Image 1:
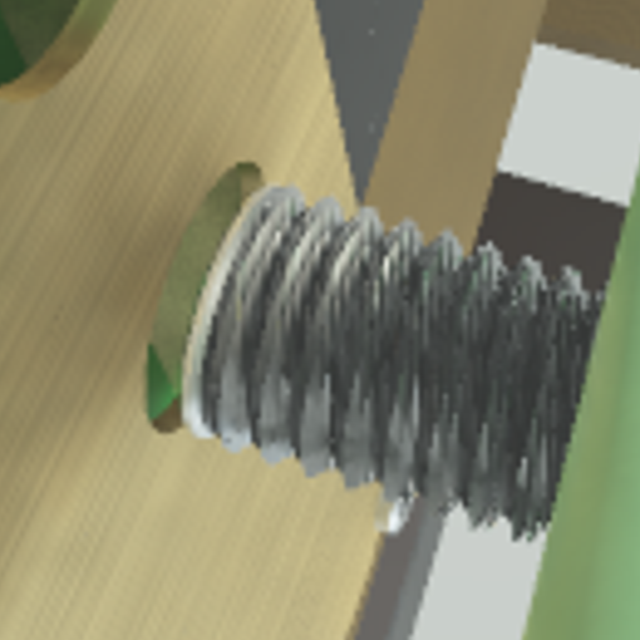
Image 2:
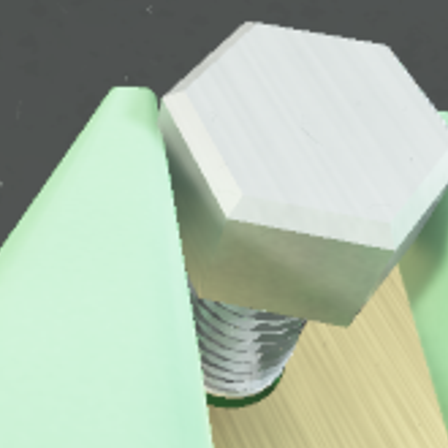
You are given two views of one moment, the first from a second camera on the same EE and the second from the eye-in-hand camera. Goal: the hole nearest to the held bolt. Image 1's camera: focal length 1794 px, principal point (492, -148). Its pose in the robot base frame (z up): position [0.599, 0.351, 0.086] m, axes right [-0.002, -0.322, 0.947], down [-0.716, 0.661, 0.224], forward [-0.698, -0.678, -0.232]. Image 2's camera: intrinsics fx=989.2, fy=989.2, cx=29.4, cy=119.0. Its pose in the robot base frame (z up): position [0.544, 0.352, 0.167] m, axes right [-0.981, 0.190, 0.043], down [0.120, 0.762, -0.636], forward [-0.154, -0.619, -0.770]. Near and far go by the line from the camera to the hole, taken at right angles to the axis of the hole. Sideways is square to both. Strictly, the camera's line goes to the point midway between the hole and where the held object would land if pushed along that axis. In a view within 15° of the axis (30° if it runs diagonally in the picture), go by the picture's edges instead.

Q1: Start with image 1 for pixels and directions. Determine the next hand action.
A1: It's lined up and straight, so slide it straight in.
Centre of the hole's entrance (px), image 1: (209, 295)
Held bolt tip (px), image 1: (233, 306)
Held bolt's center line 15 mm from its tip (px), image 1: (467, 378)
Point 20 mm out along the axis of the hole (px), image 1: (522, 392)
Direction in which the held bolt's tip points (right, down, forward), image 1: [-0.95, -0.22, 0.23]
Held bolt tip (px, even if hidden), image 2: (223, 342)
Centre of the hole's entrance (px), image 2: (221, 346)
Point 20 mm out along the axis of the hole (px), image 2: (254, 266)
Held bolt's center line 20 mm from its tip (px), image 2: (257, 260)
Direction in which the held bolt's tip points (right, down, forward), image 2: [-0.04, 0.64, 0.77]
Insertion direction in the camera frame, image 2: [-0.04, 0.64, 0.77]
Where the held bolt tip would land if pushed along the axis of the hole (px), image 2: (221, 348)
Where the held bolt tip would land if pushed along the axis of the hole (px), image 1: (207, 298)
